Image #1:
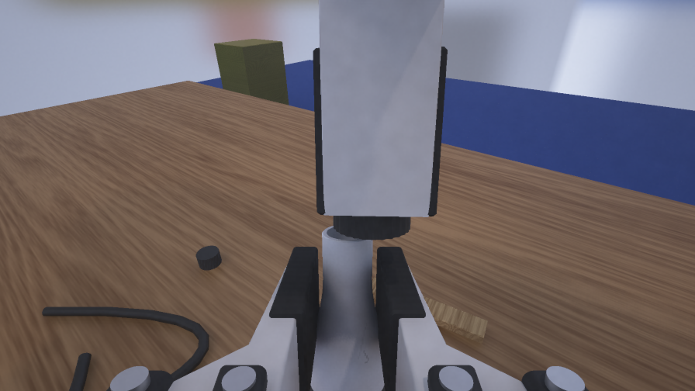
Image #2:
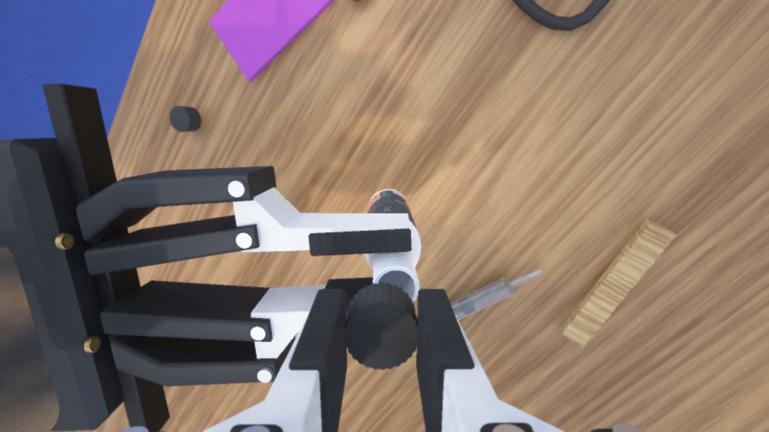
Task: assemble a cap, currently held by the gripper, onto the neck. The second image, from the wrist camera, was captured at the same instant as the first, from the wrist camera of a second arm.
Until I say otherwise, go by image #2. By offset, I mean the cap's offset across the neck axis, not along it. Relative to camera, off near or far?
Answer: Far

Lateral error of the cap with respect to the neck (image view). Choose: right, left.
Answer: Left

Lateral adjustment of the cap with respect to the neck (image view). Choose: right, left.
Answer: Right
